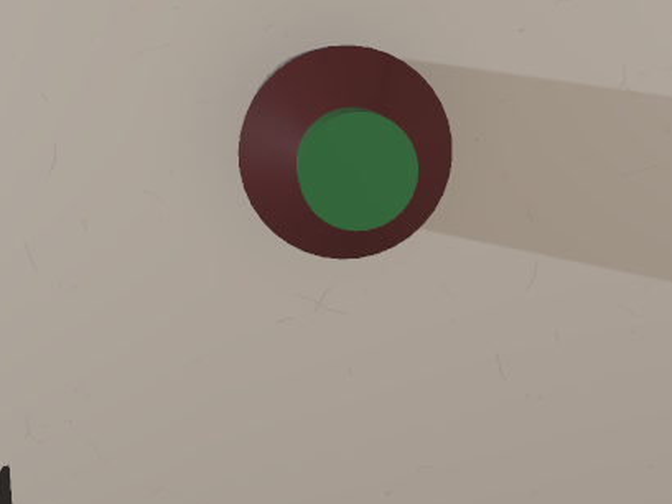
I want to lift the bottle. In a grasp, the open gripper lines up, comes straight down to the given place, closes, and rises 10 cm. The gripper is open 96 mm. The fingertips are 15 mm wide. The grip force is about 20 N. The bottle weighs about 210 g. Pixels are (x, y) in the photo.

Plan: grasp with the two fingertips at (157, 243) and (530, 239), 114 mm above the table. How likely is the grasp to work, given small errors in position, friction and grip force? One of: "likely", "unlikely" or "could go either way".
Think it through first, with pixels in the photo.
Way in: clear.
The fingers overlap it by 19 mm from their tips.
They meet a corner or a slope.
That's too steep for friction to hold.
Answer: unlikely
